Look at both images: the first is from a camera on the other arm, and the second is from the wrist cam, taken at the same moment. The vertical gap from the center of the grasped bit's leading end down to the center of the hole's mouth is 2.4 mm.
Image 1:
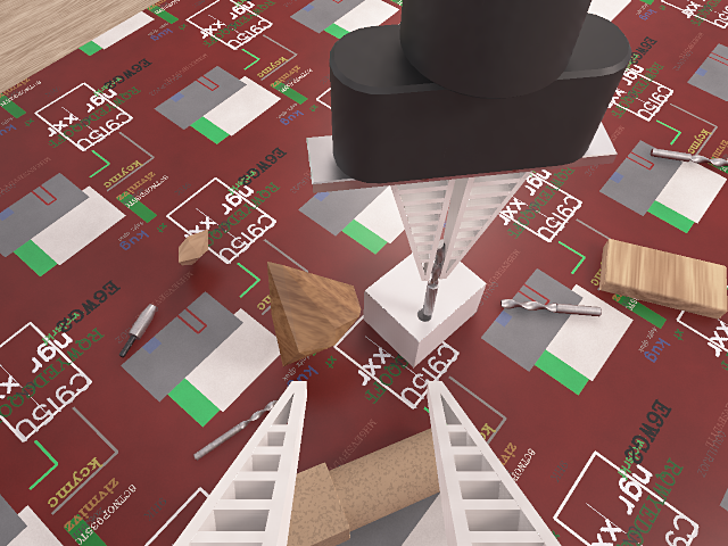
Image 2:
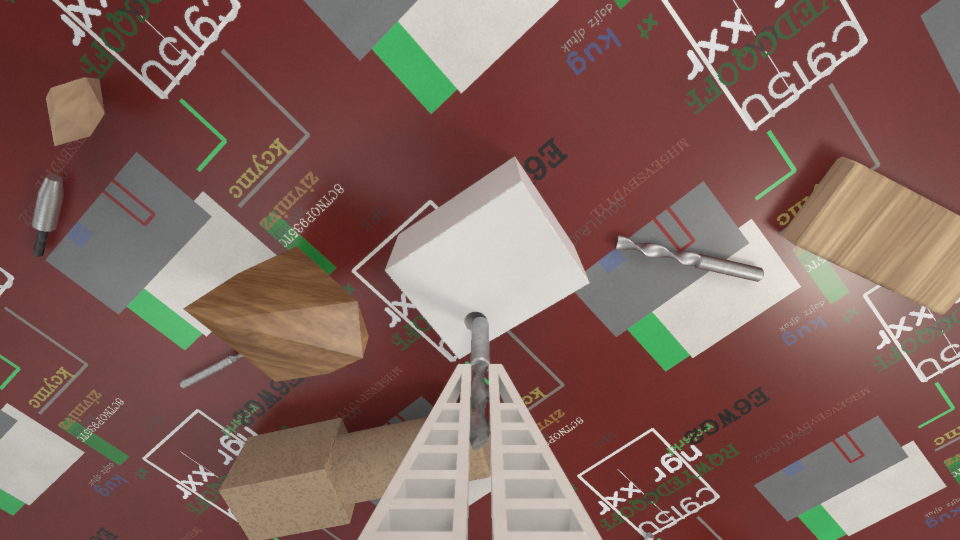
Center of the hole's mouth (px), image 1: (424, 314)
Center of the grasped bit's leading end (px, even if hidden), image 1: (427, 311)
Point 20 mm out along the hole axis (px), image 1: (428, 297)
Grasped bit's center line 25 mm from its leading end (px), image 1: (432, 286)
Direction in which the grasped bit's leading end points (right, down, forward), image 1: [-0.01, 0.56, 0.83]
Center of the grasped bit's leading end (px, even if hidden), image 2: (480, 323)
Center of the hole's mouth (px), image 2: (475, 322)
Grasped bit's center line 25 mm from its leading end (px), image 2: (480, 361)
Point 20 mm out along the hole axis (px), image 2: (475, 353)
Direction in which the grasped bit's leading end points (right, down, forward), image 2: [0.00, -0.38, 0.92]
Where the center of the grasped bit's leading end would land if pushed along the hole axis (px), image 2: (480, 320)
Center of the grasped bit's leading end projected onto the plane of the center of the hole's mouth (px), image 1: (427, 313)

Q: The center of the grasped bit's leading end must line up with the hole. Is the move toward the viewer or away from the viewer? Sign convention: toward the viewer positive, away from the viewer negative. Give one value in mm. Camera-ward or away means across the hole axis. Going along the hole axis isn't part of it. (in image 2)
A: -0.8

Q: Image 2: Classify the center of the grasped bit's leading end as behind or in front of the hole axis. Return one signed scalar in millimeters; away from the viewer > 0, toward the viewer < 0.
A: -0.8

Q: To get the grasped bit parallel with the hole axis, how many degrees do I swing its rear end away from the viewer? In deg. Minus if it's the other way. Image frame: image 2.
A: 2

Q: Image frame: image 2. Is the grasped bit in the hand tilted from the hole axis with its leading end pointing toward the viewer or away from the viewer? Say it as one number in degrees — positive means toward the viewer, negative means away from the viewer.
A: -2

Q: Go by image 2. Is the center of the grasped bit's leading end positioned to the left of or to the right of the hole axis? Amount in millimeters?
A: 1.7 mm right

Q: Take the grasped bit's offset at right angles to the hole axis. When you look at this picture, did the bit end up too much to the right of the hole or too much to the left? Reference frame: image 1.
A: right

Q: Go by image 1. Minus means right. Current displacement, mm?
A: -1.3 mm
